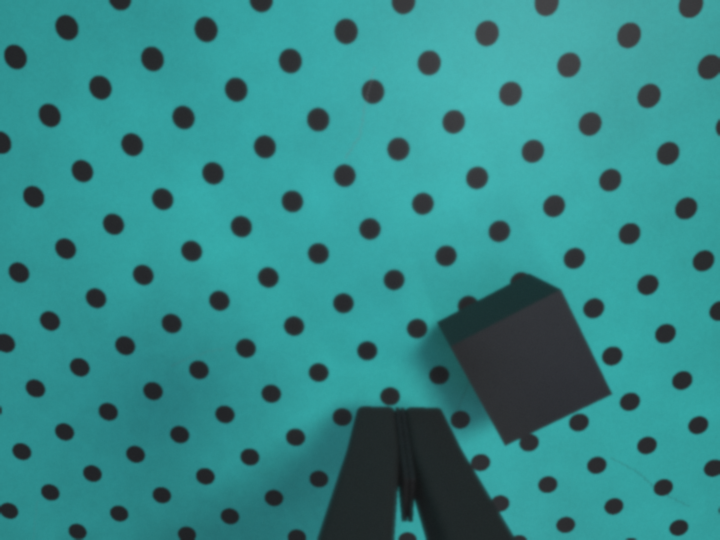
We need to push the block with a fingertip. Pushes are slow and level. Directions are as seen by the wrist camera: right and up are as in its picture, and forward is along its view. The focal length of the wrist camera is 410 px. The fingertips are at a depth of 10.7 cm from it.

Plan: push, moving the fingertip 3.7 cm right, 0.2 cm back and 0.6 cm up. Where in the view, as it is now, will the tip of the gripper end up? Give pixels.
(544, 404)

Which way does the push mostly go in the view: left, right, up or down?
right

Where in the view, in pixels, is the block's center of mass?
(517, 355)

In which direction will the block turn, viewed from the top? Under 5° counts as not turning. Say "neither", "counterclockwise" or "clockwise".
counterclockwise

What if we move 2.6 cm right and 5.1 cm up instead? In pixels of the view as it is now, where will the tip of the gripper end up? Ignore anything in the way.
(499, 230)
